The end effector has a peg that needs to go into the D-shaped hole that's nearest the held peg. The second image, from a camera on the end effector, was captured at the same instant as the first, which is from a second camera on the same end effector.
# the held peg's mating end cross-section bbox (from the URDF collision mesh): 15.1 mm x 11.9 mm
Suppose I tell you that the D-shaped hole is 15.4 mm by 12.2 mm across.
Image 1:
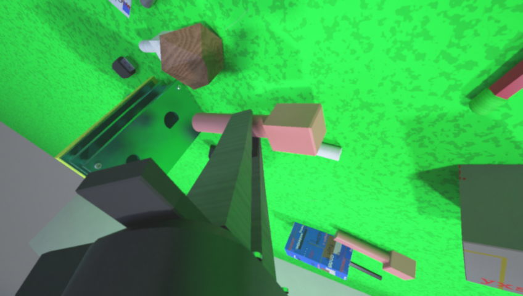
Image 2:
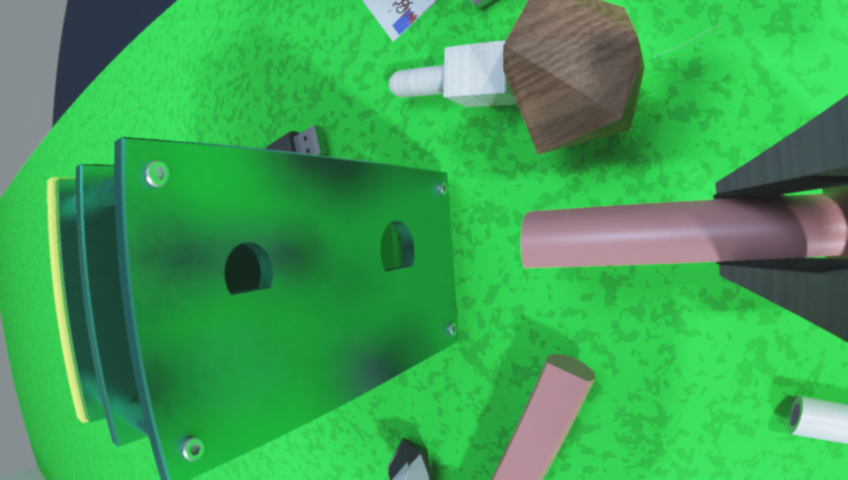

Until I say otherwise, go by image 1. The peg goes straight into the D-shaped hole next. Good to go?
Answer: No. Twist the peg 2.6° counterclockwise, as seen from its back end. Then guide it straight in.
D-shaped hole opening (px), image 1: [171, 120]
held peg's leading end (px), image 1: [199, 122]
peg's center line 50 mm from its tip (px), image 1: [251, 125]
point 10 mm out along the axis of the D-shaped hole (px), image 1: [179, 120]
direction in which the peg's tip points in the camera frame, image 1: [-0.84, -0.11, 0.53]
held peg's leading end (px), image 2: [531, 246]
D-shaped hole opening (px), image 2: [398, 251]
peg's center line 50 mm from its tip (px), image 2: [765, 234]
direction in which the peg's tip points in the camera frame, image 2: [-0.86, 0.05, 0.51]
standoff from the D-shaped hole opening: 34.4 mm
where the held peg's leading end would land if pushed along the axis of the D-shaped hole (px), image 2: [398, 251]
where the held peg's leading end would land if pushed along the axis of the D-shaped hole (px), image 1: [171, 120]
